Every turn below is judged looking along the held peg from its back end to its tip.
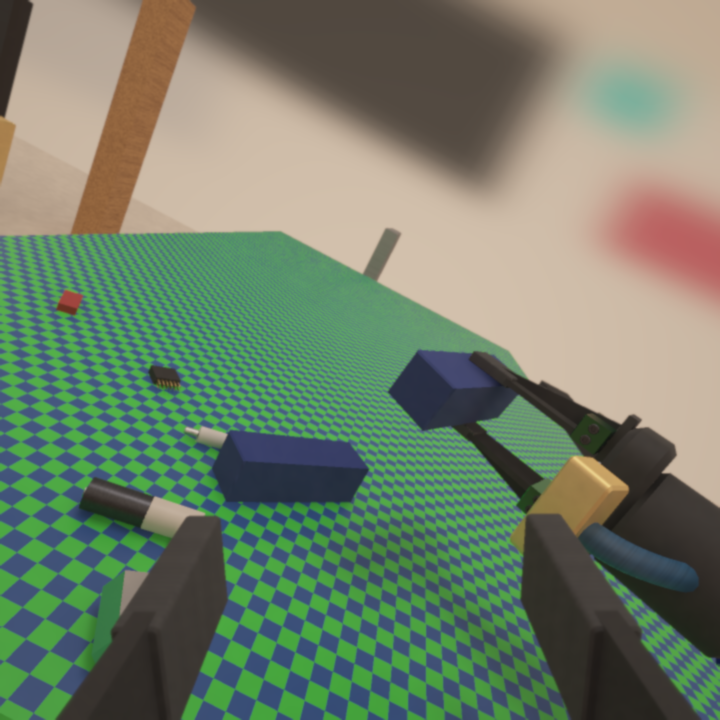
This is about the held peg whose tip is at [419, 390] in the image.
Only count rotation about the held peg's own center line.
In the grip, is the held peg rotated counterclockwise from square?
Yes
